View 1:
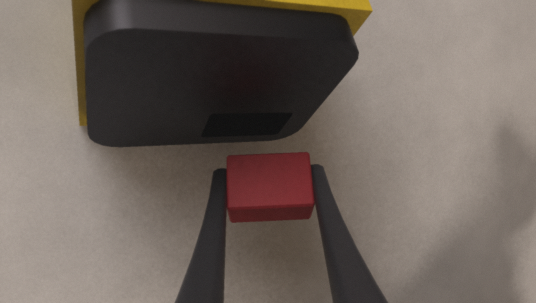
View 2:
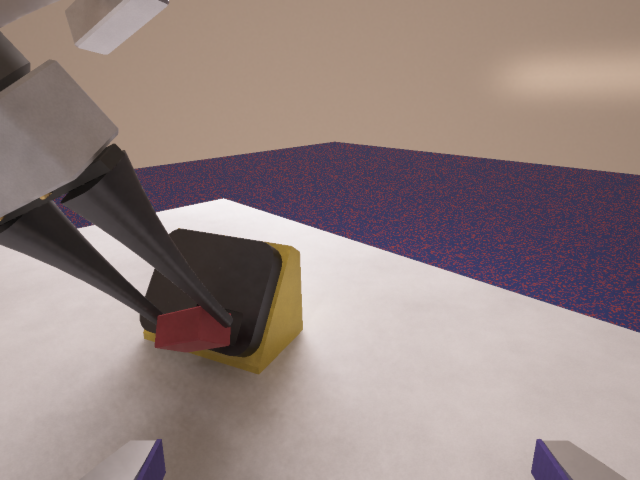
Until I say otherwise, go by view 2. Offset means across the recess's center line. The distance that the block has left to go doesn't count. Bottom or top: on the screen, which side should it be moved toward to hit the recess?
top

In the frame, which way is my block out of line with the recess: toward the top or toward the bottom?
bottom

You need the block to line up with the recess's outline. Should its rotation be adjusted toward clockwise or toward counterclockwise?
It should be adjusted toward clockwise.

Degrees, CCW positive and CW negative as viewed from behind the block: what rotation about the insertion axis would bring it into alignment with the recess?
-19°

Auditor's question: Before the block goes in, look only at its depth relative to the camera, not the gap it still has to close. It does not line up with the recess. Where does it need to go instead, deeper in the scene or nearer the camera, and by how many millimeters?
Deeper in the scene, 7.8 mm

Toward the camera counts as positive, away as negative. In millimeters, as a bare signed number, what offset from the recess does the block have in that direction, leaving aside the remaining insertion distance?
7.8

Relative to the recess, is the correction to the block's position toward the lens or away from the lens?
Away from the lens

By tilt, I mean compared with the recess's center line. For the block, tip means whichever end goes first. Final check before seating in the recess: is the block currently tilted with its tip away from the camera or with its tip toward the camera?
It is tilted with its tip 10° toward the camera.

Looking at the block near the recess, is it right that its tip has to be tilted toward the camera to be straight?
No

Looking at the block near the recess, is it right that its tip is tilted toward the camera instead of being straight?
Yes
